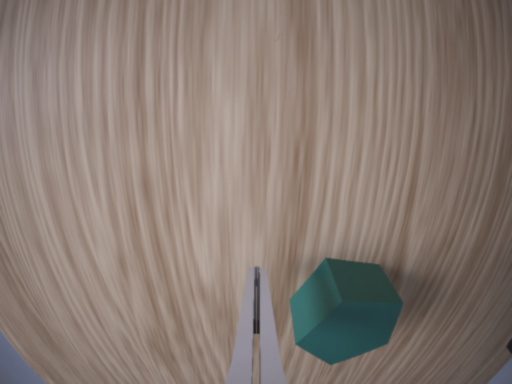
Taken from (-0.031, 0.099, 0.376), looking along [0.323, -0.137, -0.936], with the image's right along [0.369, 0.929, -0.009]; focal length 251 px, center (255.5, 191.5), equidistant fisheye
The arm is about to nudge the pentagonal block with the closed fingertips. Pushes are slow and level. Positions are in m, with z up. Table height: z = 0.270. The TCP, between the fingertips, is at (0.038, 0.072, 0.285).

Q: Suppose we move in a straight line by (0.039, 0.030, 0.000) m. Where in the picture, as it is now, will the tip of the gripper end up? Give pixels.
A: (337, 306)

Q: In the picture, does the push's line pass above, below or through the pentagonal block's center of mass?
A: Through it

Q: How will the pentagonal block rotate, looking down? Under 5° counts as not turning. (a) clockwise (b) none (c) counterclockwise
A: b
